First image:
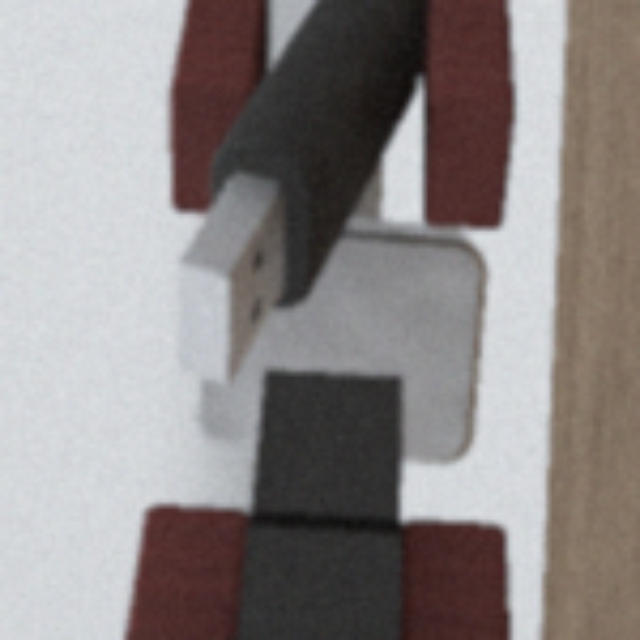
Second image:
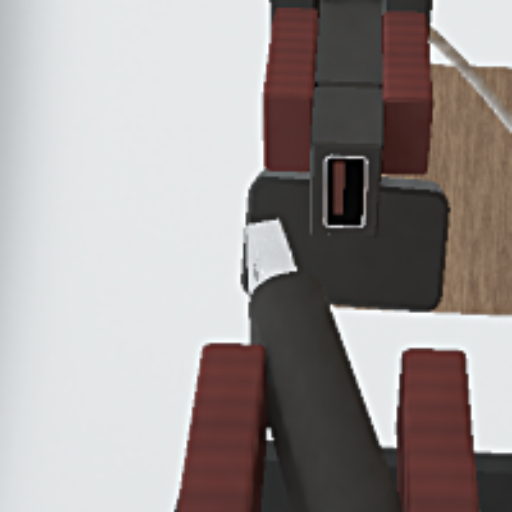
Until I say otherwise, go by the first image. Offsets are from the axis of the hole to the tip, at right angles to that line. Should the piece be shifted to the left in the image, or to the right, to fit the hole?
It should be shifted to the right.
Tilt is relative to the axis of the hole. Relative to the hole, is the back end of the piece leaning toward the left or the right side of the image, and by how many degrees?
Toward the right side, 17 degrees
